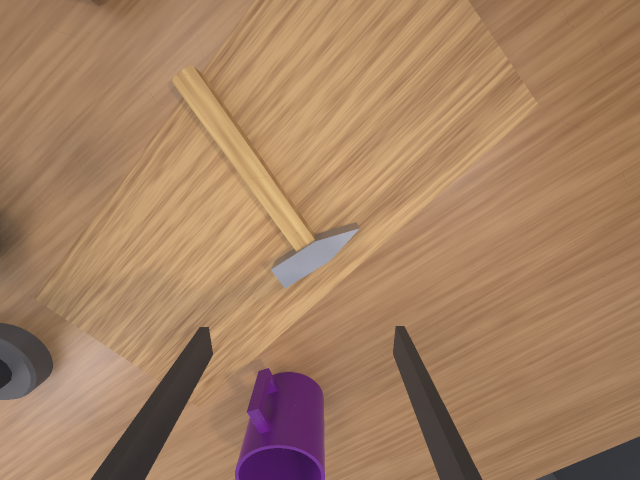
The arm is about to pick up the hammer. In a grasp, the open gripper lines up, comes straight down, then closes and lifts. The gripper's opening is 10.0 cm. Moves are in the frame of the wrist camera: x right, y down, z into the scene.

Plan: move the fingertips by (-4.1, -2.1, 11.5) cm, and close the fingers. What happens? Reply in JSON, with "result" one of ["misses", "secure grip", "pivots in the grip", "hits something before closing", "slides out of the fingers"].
{"result": "slides out of the fingers"}

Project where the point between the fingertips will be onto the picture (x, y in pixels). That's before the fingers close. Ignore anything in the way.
(269, 274)

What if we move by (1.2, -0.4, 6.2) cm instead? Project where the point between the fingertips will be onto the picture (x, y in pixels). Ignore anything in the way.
(323, 304)

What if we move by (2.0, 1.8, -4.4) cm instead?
(347, 432)

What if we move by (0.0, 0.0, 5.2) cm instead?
(307, 313)

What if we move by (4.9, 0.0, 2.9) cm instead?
(379, 322)
